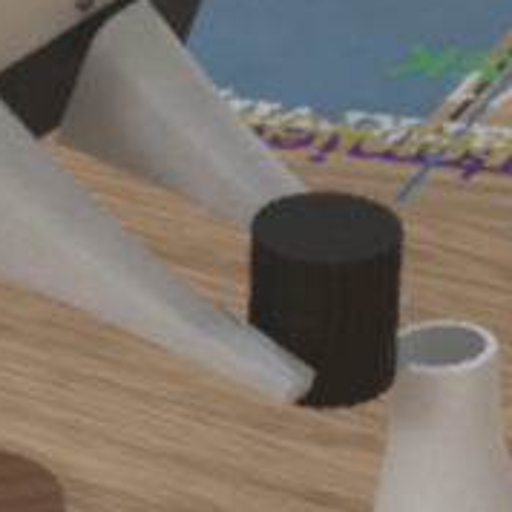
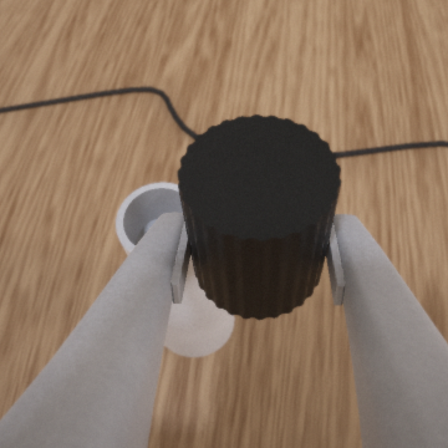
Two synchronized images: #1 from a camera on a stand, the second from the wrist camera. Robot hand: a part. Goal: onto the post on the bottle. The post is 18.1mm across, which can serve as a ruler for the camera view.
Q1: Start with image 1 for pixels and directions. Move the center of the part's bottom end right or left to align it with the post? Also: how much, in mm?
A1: 19.0 mm right

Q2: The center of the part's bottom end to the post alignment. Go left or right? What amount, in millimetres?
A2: 19.0 mm right

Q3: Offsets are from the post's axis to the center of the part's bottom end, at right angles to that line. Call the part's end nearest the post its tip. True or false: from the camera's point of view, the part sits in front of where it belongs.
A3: True

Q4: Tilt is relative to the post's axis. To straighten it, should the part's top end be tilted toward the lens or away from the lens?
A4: Away from the lens, 3 degrees.

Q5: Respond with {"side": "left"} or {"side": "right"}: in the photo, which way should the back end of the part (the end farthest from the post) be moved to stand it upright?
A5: {"side": "left"}

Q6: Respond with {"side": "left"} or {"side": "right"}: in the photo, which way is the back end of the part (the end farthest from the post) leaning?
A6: {"side": "right"}
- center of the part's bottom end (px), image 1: x=321, y=371
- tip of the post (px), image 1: x=440, y=345
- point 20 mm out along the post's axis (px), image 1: x=434, y=232
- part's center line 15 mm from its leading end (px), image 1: x=324, y=288
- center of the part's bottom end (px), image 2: x=258, y=261
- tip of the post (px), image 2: x=158, y=219
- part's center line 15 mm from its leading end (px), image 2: x=258, y=215
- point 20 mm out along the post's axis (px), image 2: x=140, y=162
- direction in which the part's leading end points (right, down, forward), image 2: [0.01, 0.74, 0.67]
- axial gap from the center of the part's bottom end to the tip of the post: 2.6 mm
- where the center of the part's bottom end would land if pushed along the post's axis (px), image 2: x=258, y=267
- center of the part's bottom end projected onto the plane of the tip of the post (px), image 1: x=322, y=386
